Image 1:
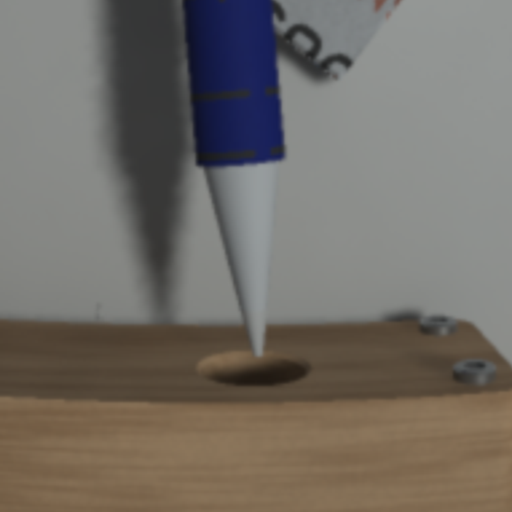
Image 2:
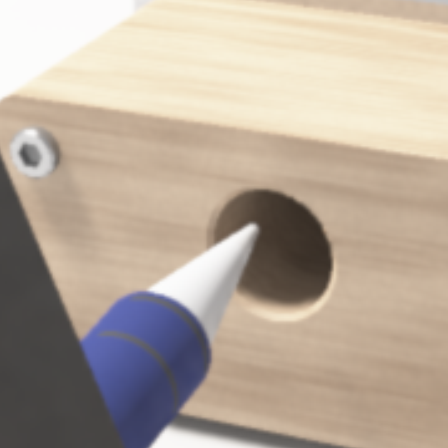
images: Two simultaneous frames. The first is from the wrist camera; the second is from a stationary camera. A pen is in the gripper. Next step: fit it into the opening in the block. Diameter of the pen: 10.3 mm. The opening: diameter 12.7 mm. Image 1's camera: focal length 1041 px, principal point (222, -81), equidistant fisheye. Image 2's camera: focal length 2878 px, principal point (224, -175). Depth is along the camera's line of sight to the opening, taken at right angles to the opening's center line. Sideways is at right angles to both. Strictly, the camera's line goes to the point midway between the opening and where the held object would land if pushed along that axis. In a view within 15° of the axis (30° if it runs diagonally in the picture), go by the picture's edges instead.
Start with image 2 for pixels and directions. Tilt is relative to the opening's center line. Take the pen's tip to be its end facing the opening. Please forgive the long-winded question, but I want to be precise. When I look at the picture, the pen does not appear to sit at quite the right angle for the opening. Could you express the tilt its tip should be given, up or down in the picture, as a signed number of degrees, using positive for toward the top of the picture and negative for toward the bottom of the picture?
-5.6°

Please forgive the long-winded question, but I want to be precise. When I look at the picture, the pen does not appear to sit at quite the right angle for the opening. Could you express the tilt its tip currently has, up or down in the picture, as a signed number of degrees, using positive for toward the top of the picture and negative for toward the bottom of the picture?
+5.6°

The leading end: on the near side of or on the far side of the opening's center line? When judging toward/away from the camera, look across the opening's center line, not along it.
near side

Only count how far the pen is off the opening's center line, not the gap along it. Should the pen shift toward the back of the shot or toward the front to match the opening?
Toward the back

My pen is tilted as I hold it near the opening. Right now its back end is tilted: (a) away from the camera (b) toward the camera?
b

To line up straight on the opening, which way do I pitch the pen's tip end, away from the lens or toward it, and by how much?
Toward the lens, 1.6°

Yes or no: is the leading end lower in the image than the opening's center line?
no
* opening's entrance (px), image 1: (253, 367)
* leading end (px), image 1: (257, 355)
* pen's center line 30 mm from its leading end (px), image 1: (235, 101)
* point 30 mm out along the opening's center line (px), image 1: (255, 122)
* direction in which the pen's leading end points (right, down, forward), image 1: [0.09, 0.98, -0.15]
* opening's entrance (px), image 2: (270, 253)
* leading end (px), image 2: (253, 229)
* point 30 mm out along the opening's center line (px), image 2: (116, 387)
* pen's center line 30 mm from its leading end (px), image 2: (124, 383)
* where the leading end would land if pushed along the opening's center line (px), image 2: (266, 219)
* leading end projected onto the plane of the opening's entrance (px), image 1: (257, 377)
